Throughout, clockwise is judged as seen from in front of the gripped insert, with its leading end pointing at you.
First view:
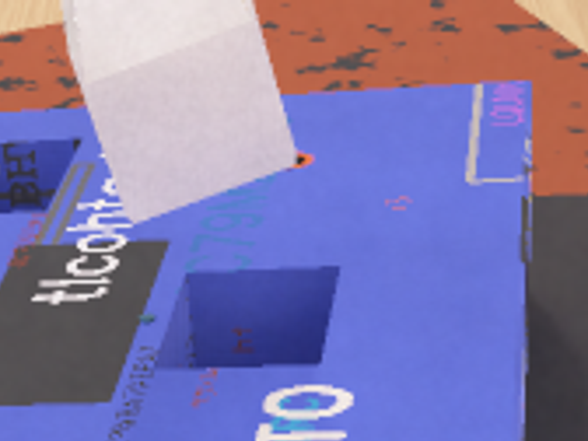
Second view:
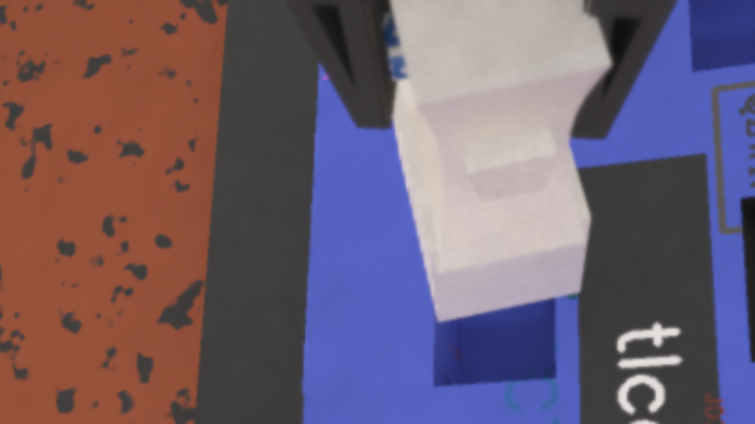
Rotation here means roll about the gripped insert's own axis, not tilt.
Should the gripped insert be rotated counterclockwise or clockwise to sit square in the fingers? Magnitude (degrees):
17 degrees counterclockwise

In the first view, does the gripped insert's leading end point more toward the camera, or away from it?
Away
